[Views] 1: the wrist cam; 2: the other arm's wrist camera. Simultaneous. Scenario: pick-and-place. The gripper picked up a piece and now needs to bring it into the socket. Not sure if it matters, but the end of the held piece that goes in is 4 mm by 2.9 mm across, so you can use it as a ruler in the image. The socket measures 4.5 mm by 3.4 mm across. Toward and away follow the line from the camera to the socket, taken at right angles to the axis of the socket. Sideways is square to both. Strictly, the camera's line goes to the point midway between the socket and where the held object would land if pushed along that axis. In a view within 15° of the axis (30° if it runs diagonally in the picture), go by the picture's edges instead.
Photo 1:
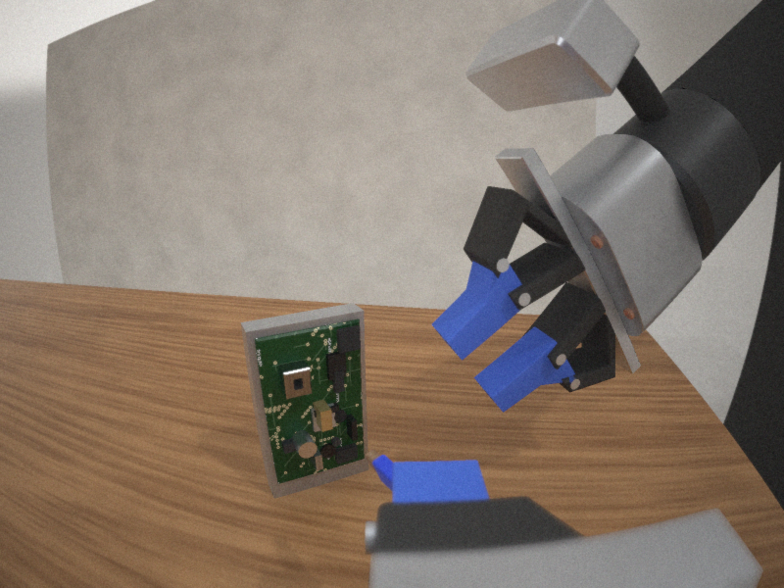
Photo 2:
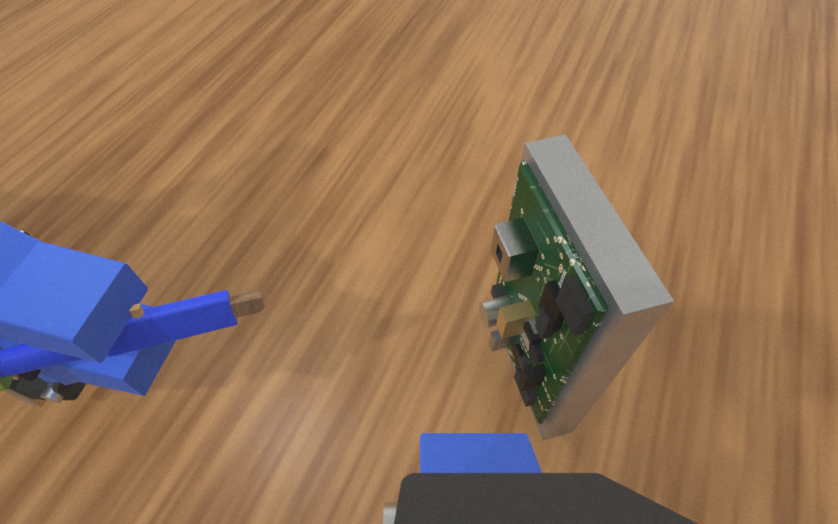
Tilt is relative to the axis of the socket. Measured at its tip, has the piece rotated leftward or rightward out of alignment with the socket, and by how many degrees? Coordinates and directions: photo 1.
Leftward, 5°
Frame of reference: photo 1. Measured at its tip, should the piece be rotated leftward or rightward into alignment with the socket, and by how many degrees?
Rightward, 5°
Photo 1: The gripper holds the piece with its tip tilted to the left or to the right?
The tip is tilted to the left.
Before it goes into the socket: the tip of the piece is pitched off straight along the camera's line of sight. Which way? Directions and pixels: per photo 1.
Away from the lens
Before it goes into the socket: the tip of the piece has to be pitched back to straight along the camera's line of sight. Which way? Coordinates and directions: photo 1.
Toward the lens
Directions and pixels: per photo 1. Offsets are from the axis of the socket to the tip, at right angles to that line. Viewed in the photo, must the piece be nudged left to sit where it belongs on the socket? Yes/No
Yes
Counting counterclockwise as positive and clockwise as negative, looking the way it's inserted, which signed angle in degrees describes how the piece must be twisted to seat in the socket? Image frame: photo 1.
-18°
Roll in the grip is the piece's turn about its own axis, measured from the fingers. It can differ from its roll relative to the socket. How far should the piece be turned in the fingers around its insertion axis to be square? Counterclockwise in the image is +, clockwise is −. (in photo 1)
-18°
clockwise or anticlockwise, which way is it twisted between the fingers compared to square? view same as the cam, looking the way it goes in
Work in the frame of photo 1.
anticlockwise
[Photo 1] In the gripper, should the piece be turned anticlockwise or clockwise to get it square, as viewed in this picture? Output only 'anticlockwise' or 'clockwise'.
clockwise
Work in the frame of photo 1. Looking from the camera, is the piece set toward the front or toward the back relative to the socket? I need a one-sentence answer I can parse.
It is set toward the front.
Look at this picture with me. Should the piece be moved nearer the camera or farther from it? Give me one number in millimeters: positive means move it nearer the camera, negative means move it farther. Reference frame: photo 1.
-5 mm
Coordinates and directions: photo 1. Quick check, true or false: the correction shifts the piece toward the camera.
False
